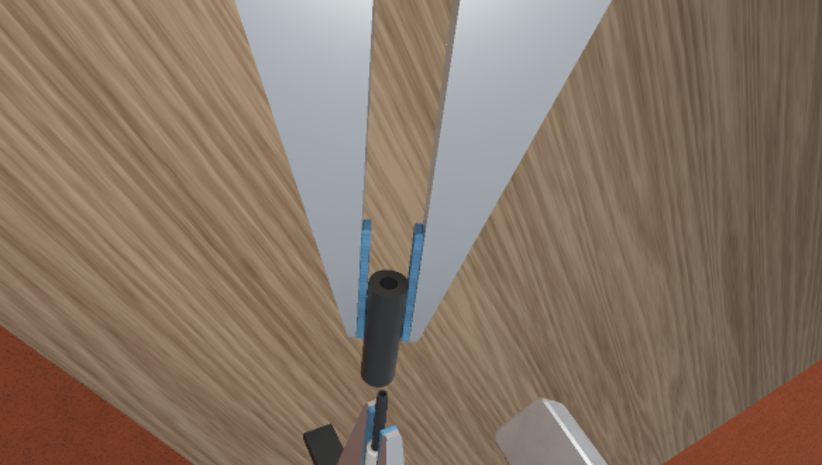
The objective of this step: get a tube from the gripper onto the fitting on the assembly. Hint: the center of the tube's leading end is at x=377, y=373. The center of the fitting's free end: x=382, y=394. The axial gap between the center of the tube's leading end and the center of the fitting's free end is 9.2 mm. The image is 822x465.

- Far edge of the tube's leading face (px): x=379, y=360
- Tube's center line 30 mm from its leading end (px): x=386, y=298
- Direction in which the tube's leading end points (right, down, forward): [-0.06, 0.74, 0.66]
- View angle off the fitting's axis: 37°
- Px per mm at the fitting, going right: 3.4
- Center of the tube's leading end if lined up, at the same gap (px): x=384, y=374
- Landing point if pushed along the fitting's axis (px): x=375, y=393
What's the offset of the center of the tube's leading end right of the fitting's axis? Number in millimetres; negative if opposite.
-2.1
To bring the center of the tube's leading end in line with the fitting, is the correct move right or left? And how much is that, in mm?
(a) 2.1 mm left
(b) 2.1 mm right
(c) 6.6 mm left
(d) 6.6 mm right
b
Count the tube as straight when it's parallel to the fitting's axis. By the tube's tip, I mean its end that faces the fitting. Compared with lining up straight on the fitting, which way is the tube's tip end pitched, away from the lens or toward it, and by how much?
Away from the lens, 2°
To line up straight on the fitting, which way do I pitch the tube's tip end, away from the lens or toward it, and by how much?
Toward the lens, 2°
